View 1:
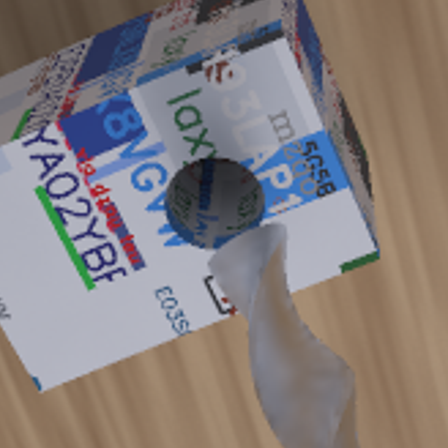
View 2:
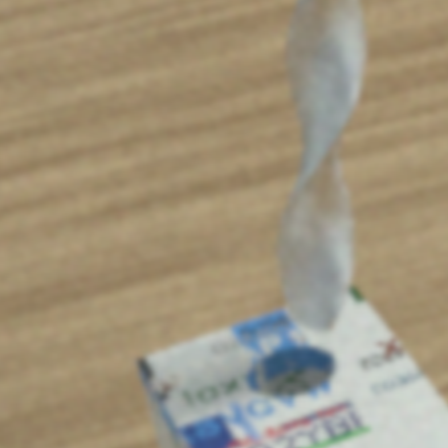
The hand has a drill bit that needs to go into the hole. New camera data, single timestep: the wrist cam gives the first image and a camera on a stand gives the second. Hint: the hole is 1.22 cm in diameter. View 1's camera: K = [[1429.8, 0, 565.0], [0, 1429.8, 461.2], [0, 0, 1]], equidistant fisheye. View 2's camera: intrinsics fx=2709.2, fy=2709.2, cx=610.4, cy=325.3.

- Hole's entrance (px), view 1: [214, 204]
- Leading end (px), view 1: [247, 247]
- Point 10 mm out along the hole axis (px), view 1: [210, 239]
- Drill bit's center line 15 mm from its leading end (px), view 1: [281, 328]
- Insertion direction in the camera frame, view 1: [-0.17, -0.56, 0.81]
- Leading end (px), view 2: [311, 320]
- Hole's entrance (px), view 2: [291, 371]
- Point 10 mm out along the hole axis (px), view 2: [277, 309]
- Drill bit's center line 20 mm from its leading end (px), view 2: [319, 176]
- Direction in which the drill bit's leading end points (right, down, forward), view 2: [-0.08, 0.95, 0.29]
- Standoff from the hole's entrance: 5.1 mm
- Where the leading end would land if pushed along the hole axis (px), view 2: [318, 351]
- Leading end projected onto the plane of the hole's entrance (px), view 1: [248, 229]

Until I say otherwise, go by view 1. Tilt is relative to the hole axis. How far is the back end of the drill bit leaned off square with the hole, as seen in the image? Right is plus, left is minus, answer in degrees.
17°

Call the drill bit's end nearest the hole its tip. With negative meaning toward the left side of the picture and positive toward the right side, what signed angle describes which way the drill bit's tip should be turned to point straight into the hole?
+17°

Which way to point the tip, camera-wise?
Away from the camera.

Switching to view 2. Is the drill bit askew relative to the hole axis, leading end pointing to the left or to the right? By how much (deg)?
15 degrees left

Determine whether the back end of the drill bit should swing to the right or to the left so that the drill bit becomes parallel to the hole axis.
Left

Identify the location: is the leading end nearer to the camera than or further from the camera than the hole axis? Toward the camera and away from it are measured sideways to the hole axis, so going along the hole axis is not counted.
Further

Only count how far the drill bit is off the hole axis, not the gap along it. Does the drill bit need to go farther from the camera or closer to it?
Closer to the camera, by 3.4 mm.
